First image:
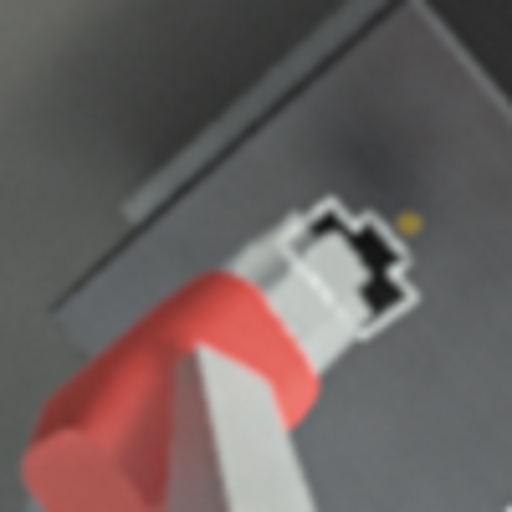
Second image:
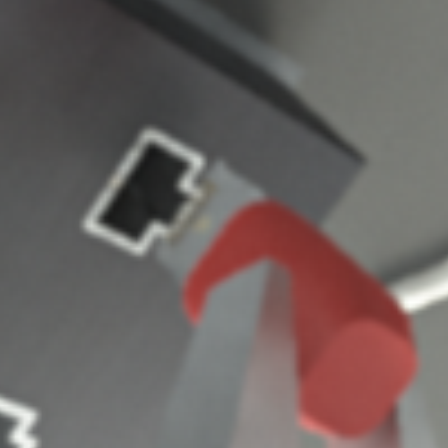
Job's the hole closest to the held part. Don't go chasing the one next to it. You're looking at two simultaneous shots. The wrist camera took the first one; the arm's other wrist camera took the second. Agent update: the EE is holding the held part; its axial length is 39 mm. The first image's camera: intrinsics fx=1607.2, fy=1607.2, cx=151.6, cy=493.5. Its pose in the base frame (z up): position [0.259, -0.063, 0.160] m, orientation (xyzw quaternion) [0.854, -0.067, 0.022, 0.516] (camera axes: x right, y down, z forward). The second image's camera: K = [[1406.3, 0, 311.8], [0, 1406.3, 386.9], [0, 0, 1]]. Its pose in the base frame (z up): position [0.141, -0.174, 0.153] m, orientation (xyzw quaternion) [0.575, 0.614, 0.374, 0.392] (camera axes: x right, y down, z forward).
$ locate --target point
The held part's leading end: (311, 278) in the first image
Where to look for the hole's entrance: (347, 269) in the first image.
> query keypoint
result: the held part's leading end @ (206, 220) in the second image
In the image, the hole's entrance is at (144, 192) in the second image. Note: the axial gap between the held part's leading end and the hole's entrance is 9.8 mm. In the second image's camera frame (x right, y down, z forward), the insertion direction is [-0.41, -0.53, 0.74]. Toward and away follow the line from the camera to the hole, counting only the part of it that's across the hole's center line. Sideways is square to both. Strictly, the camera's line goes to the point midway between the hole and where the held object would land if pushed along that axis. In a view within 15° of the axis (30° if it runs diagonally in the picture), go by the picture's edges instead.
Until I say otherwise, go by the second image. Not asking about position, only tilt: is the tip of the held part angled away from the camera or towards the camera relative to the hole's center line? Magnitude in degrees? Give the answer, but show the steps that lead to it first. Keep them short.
If it were straight, the held part would be seen about 34° from end-on
It's seen about 29° from end-on
Its rear end leans 34 - 29 = 5° towards the camera, so its tip points away from the camera
Answer: away, 5 deg

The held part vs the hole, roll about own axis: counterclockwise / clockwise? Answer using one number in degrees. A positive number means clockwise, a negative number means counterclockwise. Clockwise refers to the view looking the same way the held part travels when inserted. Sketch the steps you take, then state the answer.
Across its tip, its midline runs from (175, 264) to (238, 176)
Matched to the hole, that would run from (178, 265) to (236, 175)
So it's rolled about 4° clockwise
Answer: 4
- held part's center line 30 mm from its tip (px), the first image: (142, 439)
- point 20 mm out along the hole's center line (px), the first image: (272, 367)
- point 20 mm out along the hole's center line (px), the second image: (208, 277)
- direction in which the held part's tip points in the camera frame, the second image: [-0.40, -0.45, 0.80]
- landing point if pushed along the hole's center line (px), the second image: (175, 181)
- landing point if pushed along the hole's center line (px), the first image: (346, 233)

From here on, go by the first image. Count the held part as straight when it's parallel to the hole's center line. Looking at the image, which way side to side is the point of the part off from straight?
Right

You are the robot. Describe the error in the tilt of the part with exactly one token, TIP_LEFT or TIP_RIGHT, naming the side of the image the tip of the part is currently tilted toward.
TIP_RIGHT

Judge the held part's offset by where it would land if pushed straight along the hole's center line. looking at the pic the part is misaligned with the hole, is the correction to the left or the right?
to the right
